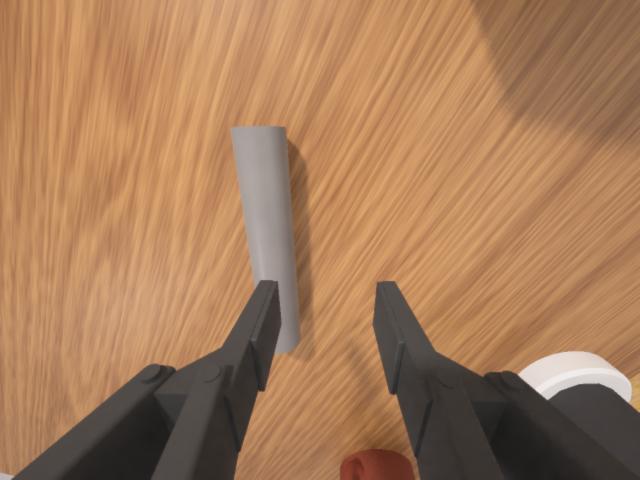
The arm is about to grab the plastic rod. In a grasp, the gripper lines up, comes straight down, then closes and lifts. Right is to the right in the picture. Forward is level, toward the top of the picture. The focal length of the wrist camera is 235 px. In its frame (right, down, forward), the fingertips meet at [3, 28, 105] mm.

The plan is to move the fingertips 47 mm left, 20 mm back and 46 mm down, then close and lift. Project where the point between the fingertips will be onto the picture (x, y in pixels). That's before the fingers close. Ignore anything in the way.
[255, 282]

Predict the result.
The fingers miss it, and close on air.

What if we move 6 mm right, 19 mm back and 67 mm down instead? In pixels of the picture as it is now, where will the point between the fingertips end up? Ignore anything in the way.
[334, 267]

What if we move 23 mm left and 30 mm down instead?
[285, 269]
